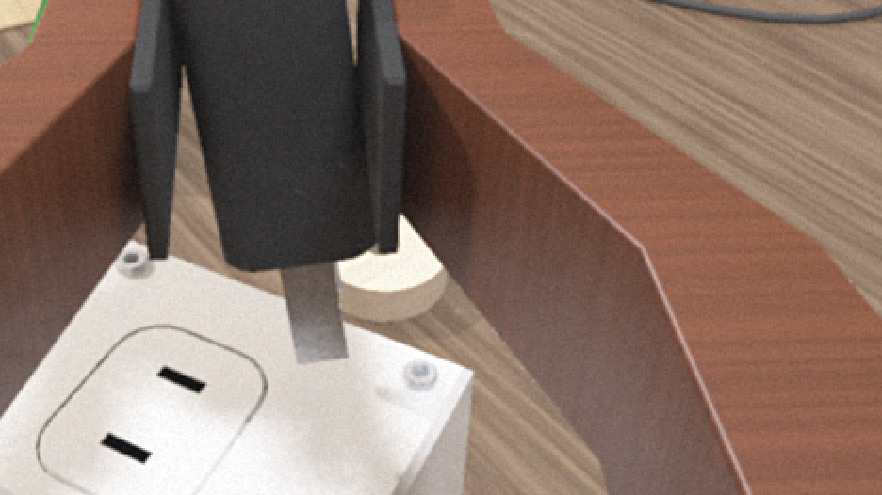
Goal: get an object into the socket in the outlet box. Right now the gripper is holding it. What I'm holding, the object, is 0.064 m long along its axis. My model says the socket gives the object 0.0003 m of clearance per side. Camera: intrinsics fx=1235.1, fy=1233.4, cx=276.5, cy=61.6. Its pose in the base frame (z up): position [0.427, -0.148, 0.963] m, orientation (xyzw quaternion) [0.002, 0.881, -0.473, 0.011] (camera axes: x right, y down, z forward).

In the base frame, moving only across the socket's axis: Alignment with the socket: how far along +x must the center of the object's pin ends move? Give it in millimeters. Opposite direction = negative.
21.6

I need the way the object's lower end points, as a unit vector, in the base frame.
[-0.13, 0.13, -0.98]

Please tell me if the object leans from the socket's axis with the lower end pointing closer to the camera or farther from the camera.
closer

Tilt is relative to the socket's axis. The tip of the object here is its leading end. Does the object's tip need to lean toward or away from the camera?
It needs to lean away from the camera.

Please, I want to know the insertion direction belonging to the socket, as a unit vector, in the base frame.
[0.00, 0.00, -1.00]

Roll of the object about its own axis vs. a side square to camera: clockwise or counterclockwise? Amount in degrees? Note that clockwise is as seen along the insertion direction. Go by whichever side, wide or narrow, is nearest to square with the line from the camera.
4° clockwise

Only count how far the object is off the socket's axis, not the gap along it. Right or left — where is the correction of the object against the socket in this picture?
Left

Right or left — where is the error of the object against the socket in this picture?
Right

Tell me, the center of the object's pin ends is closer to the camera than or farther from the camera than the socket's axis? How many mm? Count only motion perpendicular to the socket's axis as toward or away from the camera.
2.1 mm farther

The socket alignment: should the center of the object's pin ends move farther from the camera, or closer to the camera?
closer

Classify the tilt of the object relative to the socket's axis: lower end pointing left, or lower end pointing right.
right

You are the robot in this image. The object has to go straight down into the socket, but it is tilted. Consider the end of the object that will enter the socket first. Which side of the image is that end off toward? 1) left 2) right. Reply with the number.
2

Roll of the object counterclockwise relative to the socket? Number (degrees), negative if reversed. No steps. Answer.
30

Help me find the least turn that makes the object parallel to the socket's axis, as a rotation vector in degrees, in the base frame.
[-7, -8, 0]
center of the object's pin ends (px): (321, 326)
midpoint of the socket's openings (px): (154, 412)
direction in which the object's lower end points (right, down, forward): [0.15, 0.89, 0.44]
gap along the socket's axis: 11.4 mm
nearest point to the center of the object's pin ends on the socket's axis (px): (147, 350)
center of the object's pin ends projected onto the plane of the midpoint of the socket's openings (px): (321, 388)
